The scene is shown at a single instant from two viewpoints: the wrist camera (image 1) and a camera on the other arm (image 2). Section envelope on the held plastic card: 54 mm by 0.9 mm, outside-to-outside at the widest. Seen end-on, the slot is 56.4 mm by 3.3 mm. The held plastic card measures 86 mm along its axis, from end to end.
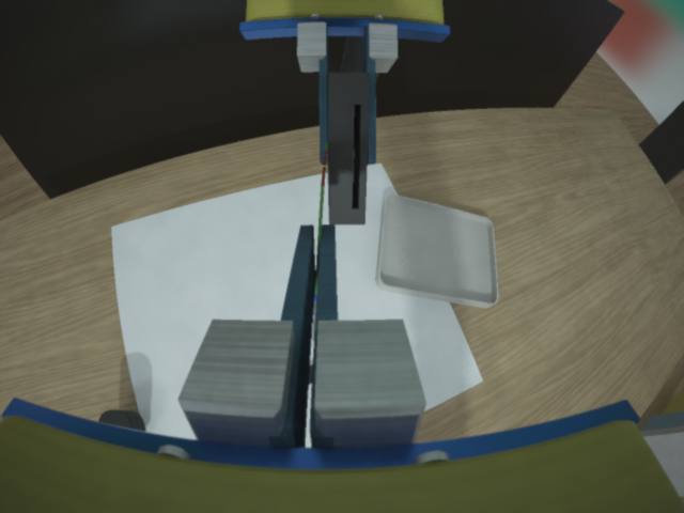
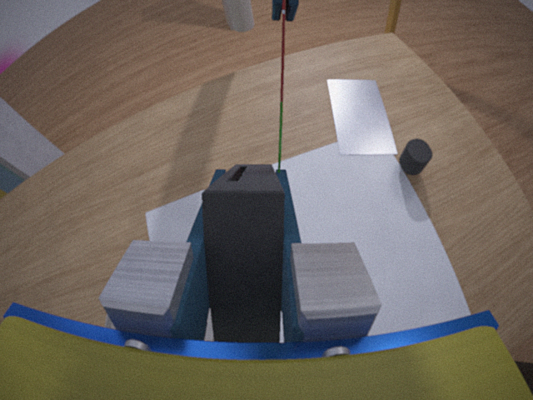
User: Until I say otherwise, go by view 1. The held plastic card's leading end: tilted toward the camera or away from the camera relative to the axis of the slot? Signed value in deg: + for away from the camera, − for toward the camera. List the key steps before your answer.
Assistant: If it were straight, the held plastic card would be seen about 20° from end-on
It's seen about 16° from end-on
Its back end leans 20 - 16 = 4° toward the camera, so its leading end points away from the camera
Final answer: 4
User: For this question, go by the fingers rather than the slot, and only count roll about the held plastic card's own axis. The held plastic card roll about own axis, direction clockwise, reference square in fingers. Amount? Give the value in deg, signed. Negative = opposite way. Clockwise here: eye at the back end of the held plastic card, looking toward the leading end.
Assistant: 4
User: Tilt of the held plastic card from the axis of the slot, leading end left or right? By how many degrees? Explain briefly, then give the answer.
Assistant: Leading end at (323, 192)
50 mm back along its center line: (320, 227)
If it were straight, that would be at (323, 235)
The difference has a component of 1.3 px left
At about 2.53 px/mm, that's 1.3 / 2.53 = 0.5 mm
Its back end leans asin(0.5 / 50) = 1° that way, so its leading end points right
Final answer: Right, 1°
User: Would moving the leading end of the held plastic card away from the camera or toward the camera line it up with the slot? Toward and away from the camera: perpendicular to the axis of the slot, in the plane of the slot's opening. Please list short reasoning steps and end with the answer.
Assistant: View 1: leading end at (323, 192), slot at (356, 158)
View 2: leading end at (279, 162), slot at (239, 171)
Let g be the gap along the axis, d the offset away from view 1's camera, and s the offset to the right in view 1
s ≈ -19.6 mm
In view 1 it looks 11.1 mm out along the axis: 0.26 g + 0.94 d + 0.2 s = 11.1
In view 2 it looks 3.8 mm out along the axis: 0.99 g + 0.1 d - 0.01 s = 3.8
Solving: g = 2.1 mm, d = 15.4 mm
Final answer: Toward
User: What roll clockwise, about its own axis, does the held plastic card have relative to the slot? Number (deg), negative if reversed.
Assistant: 4
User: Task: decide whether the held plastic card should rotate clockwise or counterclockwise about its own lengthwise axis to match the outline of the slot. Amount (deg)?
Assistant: Counterclockwise, 4°
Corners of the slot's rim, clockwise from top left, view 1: (354, 104), (360, 104), (358, 208), (352, 208)
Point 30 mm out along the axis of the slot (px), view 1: (362, 175)
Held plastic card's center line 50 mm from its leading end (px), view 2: (283, 57)
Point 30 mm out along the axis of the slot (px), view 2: (240, 97)
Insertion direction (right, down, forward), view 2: [-0.01, 0.98, 0.21]
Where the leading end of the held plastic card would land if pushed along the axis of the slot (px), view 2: (279, 167)
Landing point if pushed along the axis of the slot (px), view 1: (323, 191)
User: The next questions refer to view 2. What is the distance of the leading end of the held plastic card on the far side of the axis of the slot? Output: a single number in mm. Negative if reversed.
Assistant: 17.9
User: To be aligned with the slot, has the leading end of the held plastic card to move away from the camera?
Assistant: No
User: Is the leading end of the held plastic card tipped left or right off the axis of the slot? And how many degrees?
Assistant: Left, 1°
